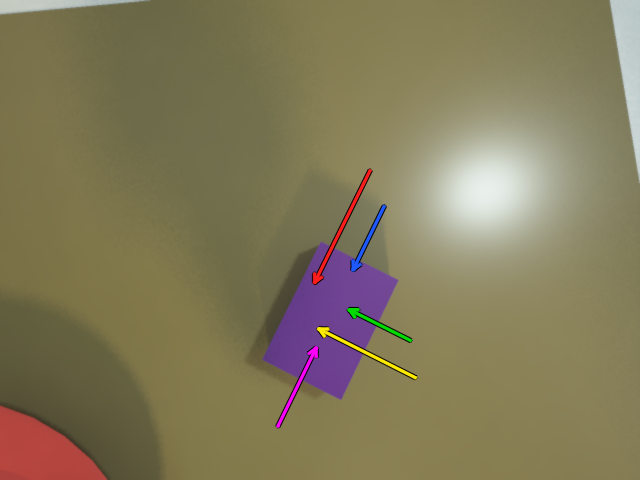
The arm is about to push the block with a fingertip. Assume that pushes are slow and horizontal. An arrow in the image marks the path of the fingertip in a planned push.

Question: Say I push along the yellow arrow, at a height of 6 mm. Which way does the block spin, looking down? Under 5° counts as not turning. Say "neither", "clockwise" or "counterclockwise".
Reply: clockwise
